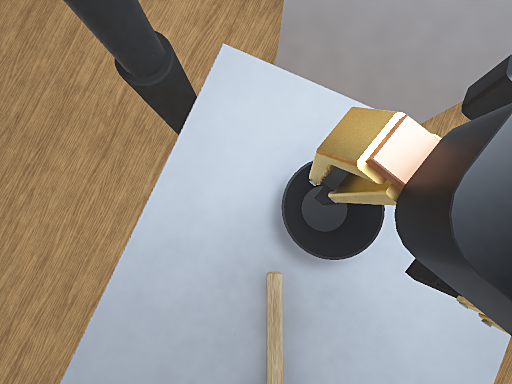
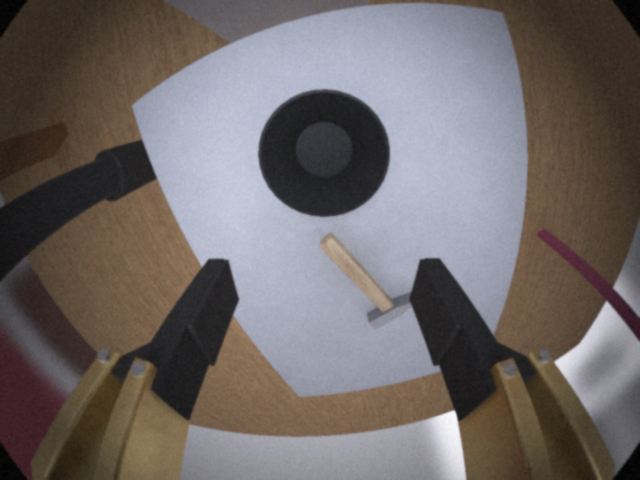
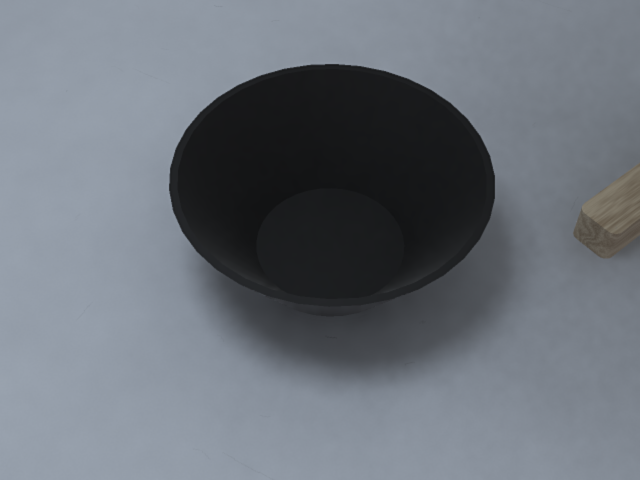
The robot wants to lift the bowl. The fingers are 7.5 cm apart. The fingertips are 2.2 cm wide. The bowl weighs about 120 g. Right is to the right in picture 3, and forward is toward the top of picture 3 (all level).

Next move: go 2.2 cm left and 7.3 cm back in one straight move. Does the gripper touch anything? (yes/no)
no
